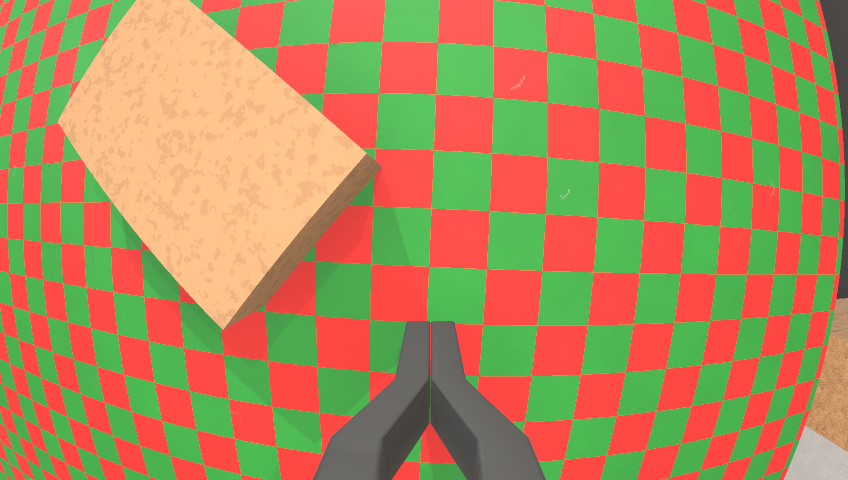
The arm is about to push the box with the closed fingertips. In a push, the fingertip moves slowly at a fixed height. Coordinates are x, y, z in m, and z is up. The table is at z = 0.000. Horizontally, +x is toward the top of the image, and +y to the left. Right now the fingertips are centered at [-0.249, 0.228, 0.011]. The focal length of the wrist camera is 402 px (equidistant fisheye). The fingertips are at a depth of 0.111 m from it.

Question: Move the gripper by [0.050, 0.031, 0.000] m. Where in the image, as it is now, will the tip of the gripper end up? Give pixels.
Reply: [317, 169]

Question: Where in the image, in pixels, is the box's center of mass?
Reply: [199, 137]

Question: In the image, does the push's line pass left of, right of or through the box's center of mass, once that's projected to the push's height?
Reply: Right of it

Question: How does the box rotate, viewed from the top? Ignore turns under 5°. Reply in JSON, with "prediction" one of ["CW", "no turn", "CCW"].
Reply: {"prediction": "CCW"}
